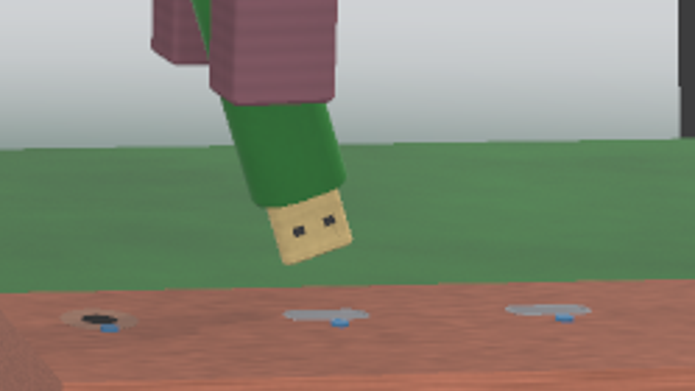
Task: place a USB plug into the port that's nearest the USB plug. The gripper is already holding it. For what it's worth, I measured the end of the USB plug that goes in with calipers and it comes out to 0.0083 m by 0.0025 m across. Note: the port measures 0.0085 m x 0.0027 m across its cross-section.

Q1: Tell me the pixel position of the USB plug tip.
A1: (318, 253)

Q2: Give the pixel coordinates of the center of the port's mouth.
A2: (326, 314)

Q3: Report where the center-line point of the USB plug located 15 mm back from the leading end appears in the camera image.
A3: (279, 123)

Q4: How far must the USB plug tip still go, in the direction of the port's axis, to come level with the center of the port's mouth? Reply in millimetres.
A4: 5.8 mm

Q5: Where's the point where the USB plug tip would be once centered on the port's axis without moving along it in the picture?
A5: (327, 261)

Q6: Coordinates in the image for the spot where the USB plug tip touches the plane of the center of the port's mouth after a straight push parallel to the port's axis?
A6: (316, 305)

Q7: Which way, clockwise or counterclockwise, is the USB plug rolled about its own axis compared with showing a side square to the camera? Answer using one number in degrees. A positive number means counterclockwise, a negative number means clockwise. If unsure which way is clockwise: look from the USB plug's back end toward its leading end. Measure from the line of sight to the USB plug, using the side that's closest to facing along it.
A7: 19

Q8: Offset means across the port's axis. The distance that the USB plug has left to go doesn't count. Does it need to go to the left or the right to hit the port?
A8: right

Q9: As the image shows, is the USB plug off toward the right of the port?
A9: No

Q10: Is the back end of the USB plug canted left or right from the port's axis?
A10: Left

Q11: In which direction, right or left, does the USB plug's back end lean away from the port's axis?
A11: Left

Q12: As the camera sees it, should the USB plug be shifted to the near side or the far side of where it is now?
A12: the near side

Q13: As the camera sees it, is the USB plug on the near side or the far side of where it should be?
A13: the far side
